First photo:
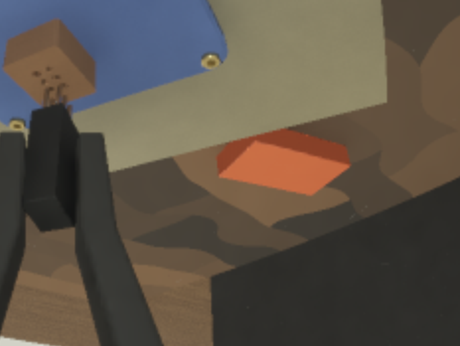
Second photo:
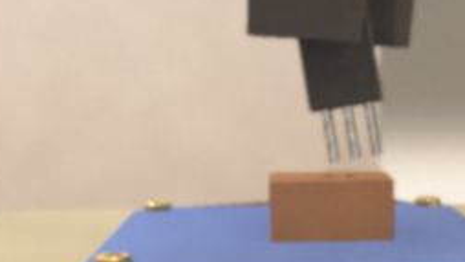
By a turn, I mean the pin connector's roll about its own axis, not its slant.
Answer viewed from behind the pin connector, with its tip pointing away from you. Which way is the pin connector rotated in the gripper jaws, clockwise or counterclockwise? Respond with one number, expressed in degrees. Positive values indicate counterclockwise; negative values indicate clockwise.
+23.0
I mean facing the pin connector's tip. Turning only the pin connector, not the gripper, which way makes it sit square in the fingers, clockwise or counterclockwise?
Counterclockwise
